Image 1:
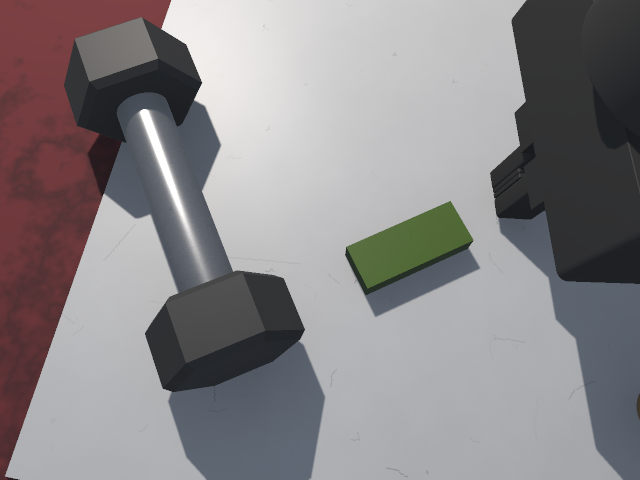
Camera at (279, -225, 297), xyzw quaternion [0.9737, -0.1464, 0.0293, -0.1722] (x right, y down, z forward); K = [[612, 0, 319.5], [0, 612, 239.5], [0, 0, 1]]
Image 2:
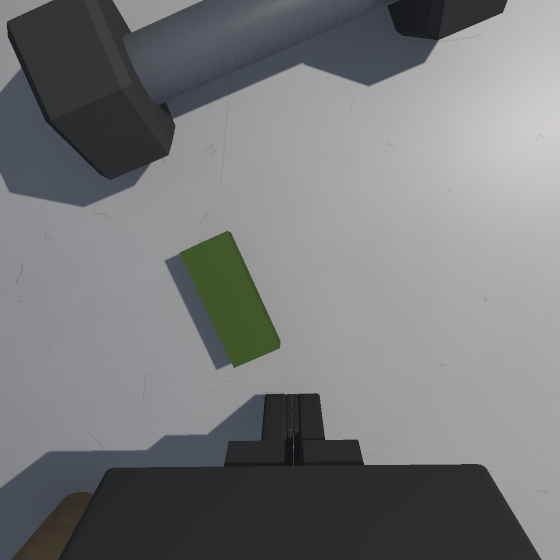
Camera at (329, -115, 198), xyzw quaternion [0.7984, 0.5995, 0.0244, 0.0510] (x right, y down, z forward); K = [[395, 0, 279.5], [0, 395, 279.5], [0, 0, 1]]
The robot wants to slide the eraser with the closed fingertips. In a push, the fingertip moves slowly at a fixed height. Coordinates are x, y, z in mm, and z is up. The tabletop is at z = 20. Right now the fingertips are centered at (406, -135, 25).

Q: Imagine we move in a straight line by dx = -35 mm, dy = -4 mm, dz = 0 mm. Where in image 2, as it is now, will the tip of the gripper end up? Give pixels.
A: (261, 341)

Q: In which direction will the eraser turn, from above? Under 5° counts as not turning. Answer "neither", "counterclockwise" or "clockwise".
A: neither
